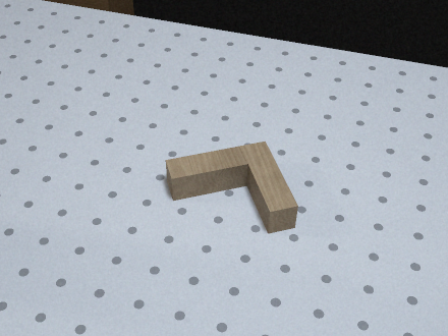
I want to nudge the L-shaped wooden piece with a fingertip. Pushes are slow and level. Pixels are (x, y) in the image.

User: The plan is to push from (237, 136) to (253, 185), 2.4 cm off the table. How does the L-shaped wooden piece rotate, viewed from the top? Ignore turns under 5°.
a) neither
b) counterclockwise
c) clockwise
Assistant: c
